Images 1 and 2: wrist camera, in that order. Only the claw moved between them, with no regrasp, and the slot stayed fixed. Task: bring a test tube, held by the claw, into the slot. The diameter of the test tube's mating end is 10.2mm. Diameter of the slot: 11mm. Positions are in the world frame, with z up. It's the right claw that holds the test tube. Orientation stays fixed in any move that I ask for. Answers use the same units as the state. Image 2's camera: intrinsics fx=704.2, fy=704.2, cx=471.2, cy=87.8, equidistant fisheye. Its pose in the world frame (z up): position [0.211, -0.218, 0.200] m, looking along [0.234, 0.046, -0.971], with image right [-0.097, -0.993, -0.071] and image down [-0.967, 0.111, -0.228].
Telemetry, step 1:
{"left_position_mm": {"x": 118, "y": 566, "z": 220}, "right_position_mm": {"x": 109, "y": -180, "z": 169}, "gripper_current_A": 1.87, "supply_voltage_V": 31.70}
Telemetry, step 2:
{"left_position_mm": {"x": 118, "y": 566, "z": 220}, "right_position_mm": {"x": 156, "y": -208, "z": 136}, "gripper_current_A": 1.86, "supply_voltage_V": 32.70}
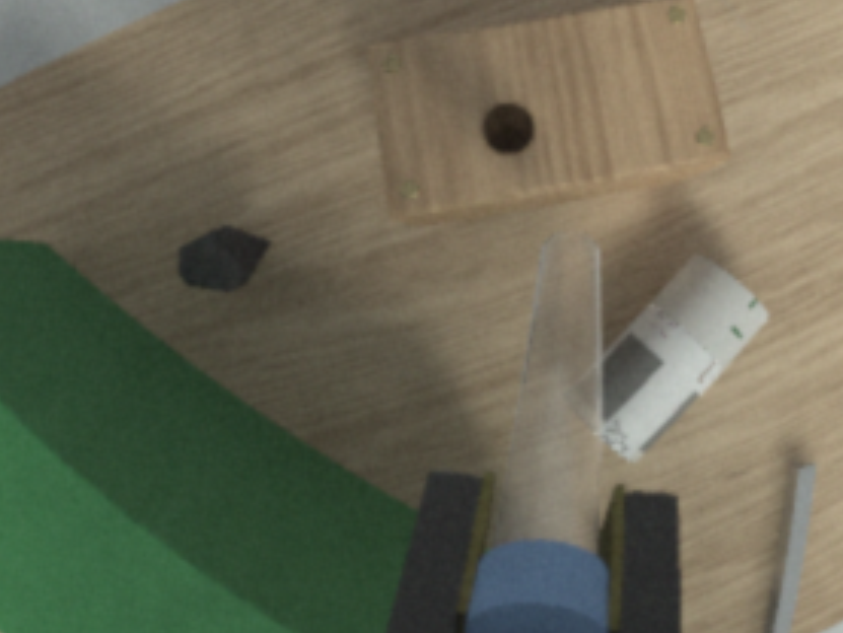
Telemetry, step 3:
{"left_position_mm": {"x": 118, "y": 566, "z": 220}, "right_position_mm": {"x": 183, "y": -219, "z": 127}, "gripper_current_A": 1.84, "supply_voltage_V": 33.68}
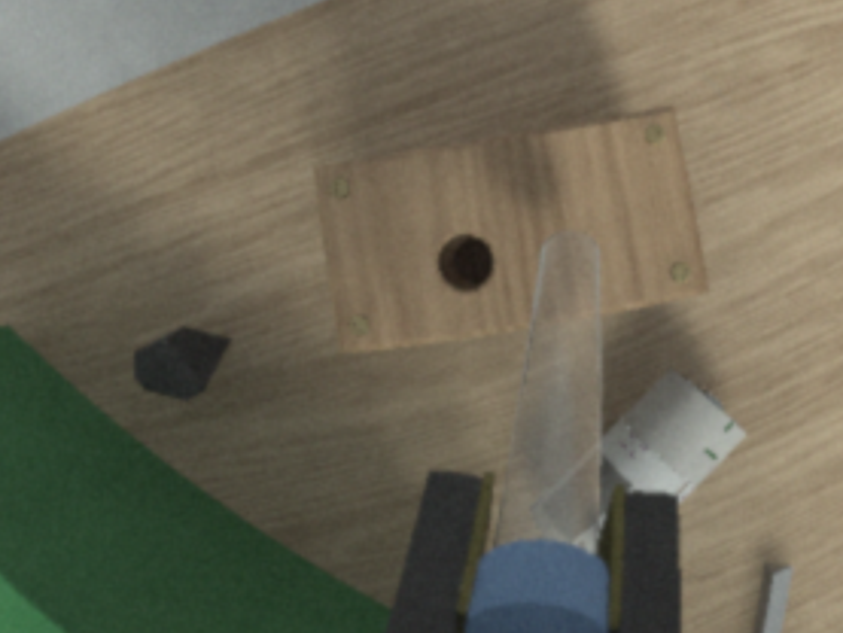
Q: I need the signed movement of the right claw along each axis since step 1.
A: {"x": 74, "y": -39, "z": -42}

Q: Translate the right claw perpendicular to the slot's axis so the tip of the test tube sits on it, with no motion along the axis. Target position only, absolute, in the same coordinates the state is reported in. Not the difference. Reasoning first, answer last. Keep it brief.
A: Now at {"x": 183, "y": -219, "z": 127}
Move by {"x": 0, "y": 19, "z": 0}
x: 183 + 0 = 183
y: -219 + 19 = -200
z: 127 + 0 = 127
So: {"x": 183, "y": -200, "z": 127}

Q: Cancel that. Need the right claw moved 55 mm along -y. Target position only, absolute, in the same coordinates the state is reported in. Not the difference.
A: {"x": 183, "y": -274, "z": 127}
